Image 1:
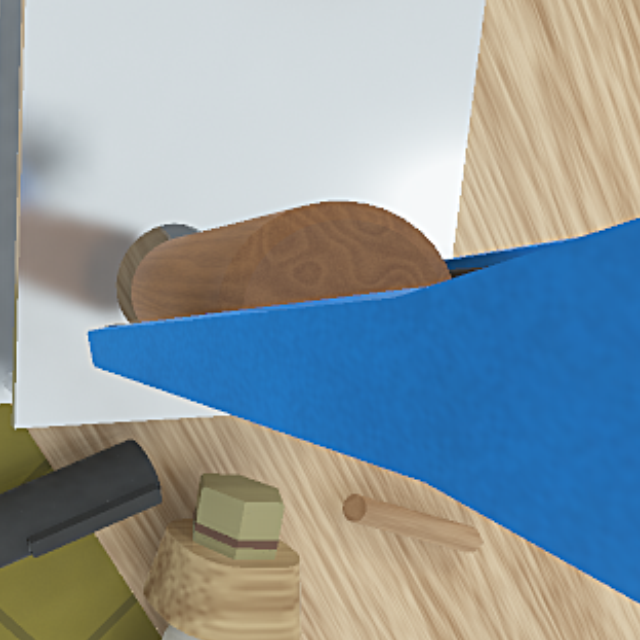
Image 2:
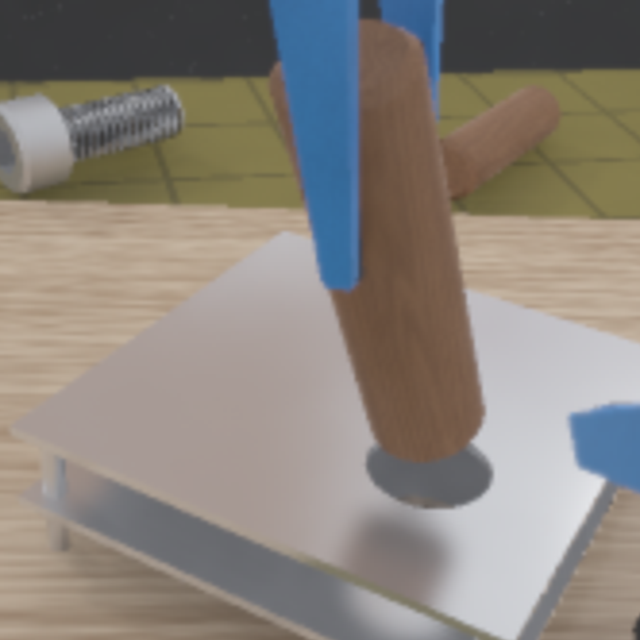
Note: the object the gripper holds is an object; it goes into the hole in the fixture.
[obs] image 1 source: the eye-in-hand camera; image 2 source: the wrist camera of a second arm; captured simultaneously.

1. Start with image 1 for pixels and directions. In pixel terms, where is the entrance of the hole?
[170, 282]

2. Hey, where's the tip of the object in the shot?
[186, 291]

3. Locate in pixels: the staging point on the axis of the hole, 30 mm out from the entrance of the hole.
[253, 303]

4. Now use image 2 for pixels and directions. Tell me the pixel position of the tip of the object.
[428, 421]

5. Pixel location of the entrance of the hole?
[429, 467]

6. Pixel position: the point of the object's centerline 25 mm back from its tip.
[407, 333]

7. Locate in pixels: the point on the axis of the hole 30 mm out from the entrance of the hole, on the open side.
[447, 341]

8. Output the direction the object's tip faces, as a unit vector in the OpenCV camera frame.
[0.20, 0.64, 0.74]

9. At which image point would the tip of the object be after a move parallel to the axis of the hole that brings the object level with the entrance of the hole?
[420, 478]

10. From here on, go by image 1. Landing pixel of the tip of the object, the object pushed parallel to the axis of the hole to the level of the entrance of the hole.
[152, 282]

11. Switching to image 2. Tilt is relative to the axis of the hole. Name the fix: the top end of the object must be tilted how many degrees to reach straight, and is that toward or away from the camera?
17 degrees away from the camera

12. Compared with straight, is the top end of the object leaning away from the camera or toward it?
Toward

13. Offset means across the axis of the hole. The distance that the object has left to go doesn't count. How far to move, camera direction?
4.1 mm away from the camera.

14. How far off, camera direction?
4.1 mm too close to the camera.

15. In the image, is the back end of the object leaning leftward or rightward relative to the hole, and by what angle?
Leftward, 13°

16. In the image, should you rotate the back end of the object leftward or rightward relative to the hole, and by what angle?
Rightward, 13°

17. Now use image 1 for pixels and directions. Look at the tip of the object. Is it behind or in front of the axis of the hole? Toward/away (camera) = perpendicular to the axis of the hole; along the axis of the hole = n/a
In front

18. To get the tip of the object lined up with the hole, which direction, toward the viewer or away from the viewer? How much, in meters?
0.0042 m away
